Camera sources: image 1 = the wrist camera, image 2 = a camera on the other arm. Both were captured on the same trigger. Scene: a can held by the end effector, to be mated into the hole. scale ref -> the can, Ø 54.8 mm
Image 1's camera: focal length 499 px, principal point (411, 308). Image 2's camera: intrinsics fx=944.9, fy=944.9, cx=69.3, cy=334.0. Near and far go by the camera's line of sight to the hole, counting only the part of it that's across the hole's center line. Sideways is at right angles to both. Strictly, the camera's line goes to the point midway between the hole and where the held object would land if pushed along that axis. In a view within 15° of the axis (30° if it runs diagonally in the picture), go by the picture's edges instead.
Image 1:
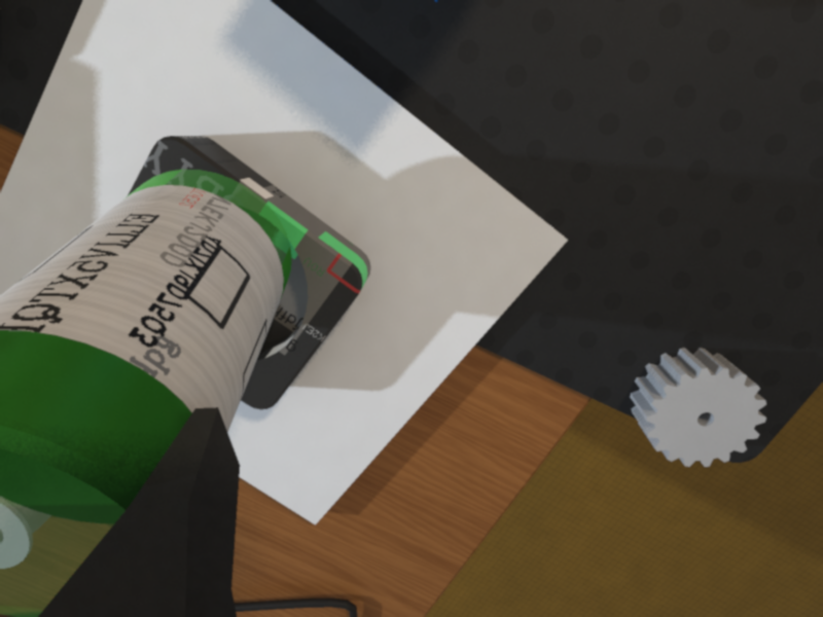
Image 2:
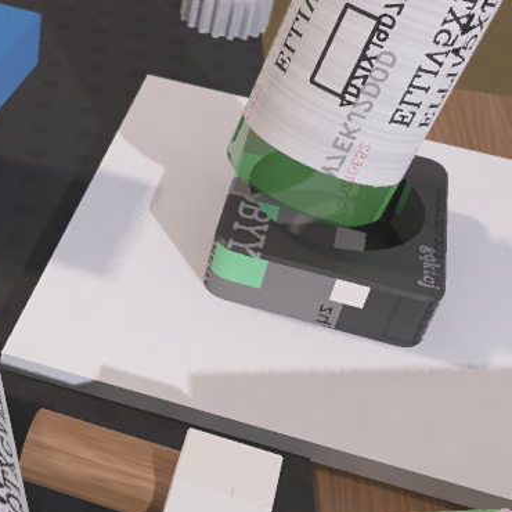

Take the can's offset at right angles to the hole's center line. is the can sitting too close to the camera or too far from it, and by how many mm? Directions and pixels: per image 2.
too close to the camera, 10.4 mm

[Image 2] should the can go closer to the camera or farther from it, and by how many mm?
farther from the camera, 10.4 mm

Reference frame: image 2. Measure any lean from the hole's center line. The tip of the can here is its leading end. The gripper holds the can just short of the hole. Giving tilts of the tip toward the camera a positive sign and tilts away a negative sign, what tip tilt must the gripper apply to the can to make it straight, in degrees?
-13°

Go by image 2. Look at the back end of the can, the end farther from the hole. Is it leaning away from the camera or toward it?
Away

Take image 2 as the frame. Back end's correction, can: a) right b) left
b

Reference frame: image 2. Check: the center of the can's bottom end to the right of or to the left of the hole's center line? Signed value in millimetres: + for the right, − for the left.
-12.1
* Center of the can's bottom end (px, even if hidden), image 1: (210, 247)
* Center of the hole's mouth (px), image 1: (225, 286)
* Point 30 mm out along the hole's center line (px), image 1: (183, 315)
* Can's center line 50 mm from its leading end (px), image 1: (145, 337)
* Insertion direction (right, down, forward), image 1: [0.07, -0.33, 0.94]
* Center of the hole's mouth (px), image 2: (336, 194)
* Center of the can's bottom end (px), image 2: (301, 184)
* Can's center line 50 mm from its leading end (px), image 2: (372, 41)
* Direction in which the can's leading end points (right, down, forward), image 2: [-0.30, 0.78, 0.55]
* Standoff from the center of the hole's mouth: 6.8 mm
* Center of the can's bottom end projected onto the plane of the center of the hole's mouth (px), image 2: (296, 200)
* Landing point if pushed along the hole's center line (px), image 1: (219, 243)

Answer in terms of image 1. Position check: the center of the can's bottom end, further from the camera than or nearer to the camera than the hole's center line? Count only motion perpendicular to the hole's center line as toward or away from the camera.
Nearer

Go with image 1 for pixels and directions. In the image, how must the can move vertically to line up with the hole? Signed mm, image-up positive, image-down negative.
-13.9 mm

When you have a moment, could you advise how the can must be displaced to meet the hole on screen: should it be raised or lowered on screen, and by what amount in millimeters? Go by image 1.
Lowered, 13.9 mm
